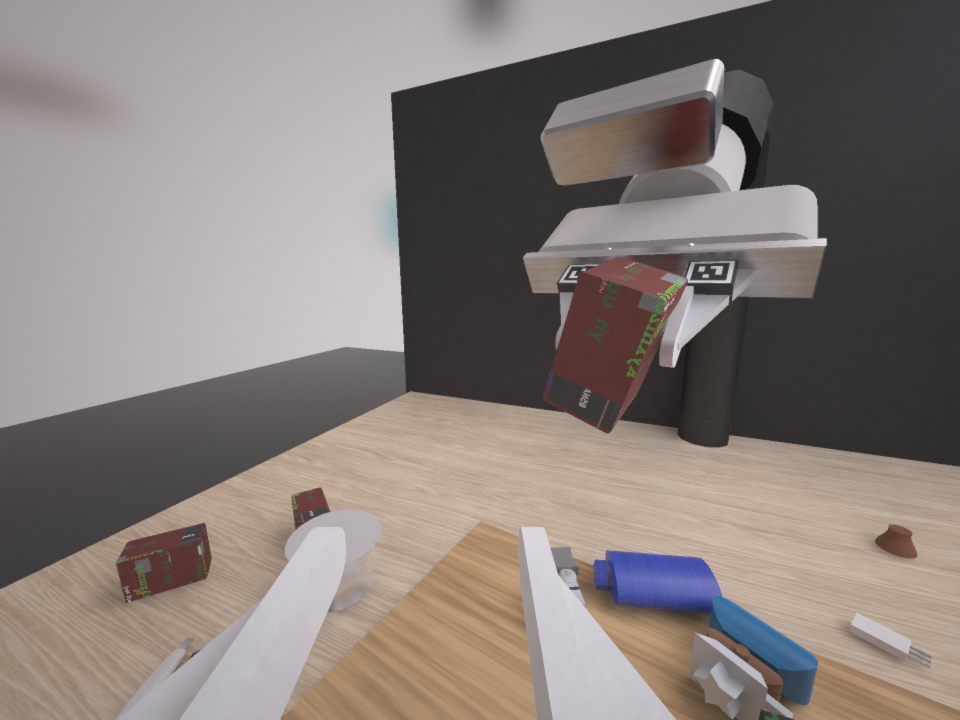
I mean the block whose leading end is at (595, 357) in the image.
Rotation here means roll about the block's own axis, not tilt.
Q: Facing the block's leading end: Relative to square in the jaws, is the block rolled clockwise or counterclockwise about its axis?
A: clockwise
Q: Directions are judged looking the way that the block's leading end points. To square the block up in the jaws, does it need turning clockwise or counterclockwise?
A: clockwise
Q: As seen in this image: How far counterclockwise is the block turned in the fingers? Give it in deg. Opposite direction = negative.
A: -18
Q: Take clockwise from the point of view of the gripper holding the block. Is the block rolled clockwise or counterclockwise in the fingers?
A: counterclockwise
